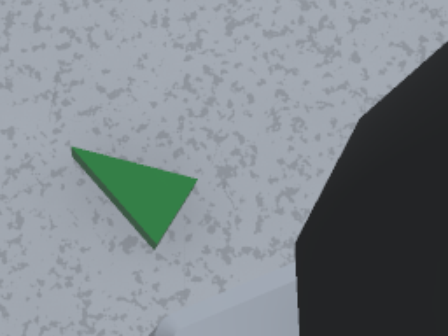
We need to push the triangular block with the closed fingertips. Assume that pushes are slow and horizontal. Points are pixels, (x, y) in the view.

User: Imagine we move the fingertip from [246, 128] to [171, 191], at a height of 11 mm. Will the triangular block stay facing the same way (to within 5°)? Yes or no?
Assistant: No
